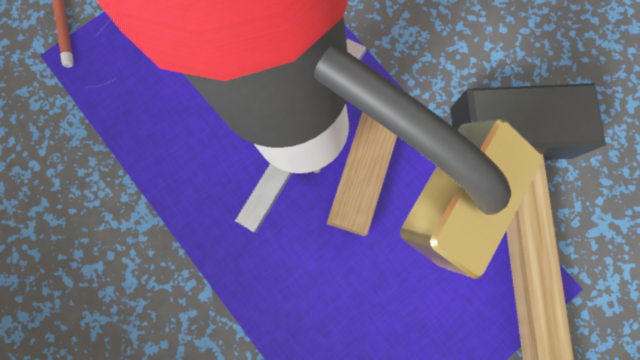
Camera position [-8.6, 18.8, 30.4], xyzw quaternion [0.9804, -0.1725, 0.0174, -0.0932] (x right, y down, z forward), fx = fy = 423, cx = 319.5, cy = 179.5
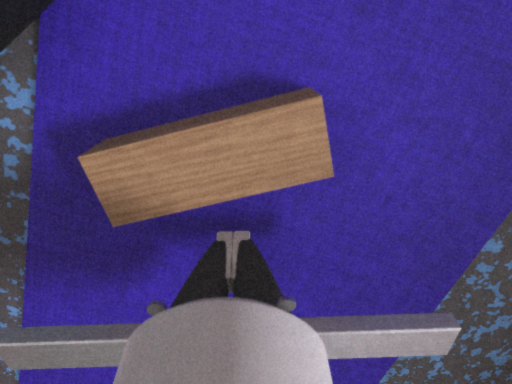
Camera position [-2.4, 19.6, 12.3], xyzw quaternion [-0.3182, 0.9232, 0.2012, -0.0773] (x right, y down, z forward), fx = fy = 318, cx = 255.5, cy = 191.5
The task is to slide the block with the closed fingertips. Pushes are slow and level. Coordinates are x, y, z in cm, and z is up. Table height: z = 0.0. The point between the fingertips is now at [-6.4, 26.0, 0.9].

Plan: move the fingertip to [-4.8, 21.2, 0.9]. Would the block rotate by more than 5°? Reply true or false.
true
